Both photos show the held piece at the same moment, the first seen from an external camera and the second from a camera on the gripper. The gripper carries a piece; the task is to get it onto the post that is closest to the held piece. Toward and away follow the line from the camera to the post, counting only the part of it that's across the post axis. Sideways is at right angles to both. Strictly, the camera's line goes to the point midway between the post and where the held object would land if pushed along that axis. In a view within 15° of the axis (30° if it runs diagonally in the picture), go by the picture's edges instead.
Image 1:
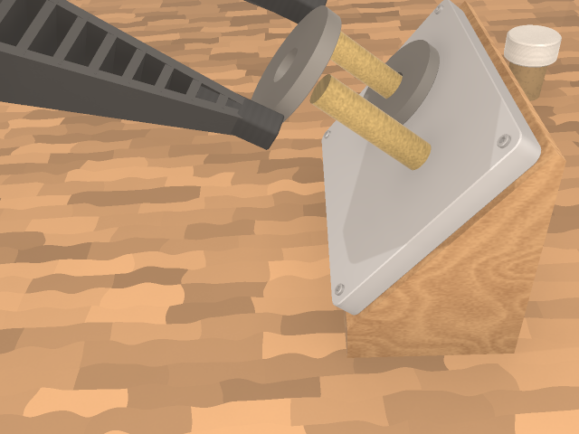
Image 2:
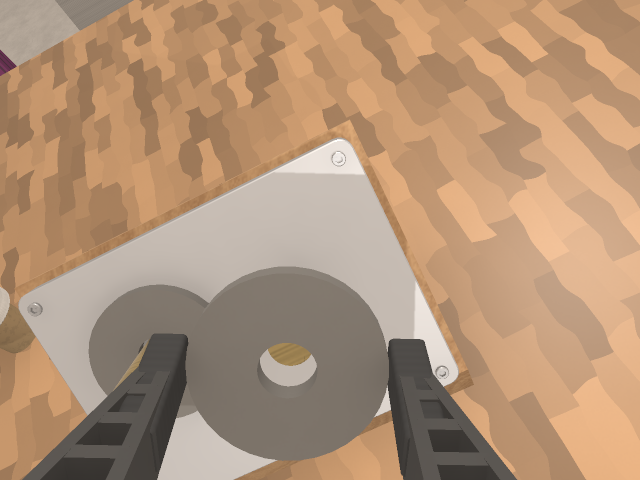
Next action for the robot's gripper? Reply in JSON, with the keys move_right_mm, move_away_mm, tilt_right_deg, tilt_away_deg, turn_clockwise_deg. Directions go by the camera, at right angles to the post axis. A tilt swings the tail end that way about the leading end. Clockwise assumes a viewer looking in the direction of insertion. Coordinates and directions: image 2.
{"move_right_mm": 0.0, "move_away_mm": 0.1, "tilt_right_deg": 1, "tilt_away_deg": 0, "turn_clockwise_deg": 0}
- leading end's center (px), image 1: [299, 74]
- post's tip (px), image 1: [320, 88]
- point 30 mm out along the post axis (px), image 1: [245, 37]
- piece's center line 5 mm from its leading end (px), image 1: [286, 65]
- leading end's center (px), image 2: [288, 359]
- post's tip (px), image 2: [290, 344]
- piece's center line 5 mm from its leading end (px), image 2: [287, 369]
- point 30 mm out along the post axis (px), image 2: [283, 407]
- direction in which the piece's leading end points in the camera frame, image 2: [0.01, -0.23, 0.97]
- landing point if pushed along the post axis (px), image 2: [290, 343]
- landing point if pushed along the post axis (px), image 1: [320, 88]

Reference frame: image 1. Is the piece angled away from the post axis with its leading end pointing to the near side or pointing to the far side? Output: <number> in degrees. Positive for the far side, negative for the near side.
-0.4
